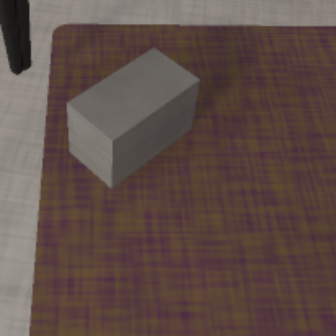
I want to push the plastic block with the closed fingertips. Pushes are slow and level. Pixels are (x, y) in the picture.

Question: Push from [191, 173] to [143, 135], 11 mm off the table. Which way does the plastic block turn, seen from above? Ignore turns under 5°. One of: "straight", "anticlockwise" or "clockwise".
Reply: straight
